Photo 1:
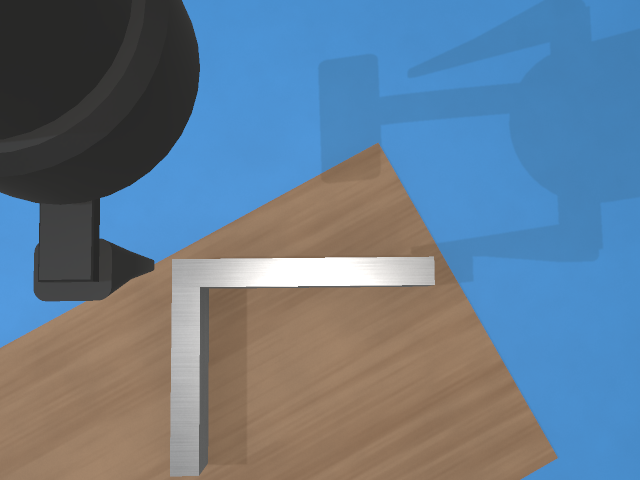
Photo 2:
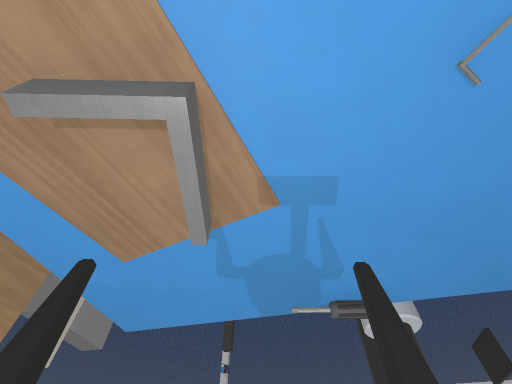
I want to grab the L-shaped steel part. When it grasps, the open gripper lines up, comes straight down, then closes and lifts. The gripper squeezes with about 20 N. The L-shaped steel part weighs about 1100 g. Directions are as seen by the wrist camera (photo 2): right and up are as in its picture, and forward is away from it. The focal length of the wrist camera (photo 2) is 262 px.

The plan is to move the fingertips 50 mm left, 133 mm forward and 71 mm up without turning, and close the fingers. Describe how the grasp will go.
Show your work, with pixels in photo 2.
Open fingertips: (131, 138) and (238, 140)
Their height above the table: 6 mm
Way in: clear.
The fingers overlap it by 27 mm from their tips.
Width at the pads: 16 mm
Once gripped, the pads press on it head-on.
Weight: about 1100 g
Center of mass: (158, 147), 26 mm horizontally from the middle of where it's gripped
The pads can hold that.
Answer: It's held firmly, and lifts cleanly.

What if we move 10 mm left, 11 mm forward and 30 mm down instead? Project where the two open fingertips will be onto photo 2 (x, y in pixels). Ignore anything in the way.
(86, 331) and (317, 333)

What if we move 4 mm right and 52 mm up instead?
(105, 117) and (364, 120)
